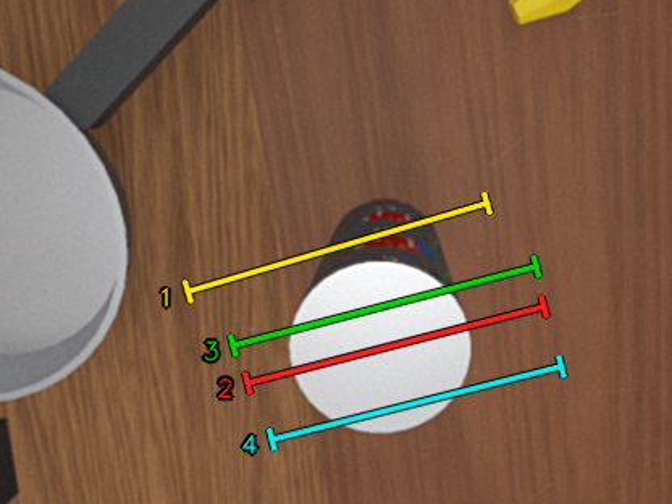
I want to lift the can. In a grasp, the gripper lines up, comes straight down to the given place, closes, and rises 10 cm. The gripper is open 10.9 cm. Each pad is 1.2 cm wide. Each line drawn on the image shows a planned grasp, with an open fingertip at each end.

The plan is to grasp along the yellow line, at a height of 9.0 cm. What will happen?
A finger catches its edge, and pushes it aside.
